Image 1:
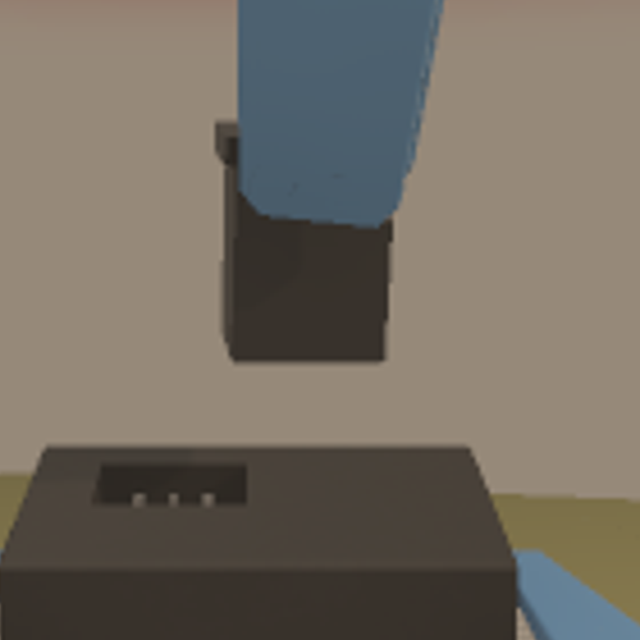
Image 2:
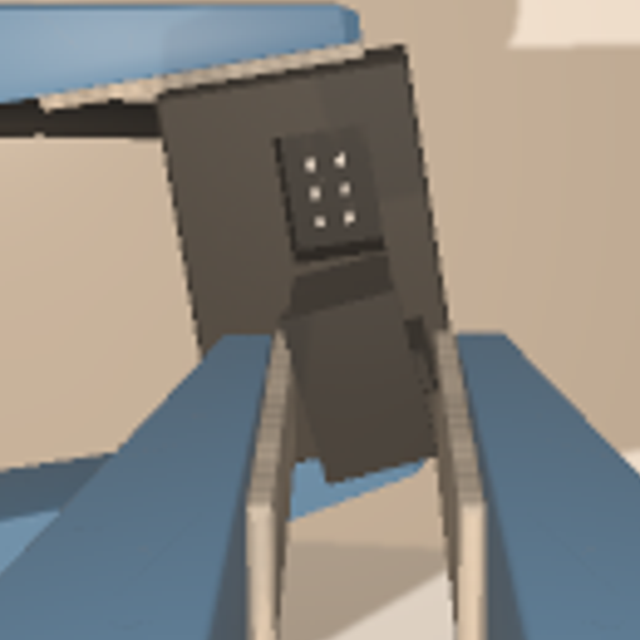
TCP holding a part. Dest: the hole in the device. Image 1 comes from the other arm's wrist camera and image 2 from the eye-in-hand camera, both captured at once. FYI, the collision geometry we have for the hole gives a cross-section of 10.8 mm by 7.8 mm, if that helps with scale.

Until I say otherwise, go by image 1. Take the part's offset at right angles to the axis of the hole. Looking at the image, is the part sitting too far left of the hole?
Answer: No
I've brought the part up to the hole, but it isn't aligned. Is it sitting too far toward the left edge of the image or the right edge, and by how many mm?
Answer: The right edge, 9 mm
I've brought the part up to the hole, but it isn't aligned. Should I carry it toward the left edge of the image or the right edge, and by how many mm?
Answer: The left edge, 9 mm
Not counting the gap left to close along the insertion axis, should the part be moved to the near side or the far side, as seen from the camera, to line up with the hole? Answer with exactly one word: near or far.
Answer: near
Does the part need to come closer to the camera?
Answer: Yes.
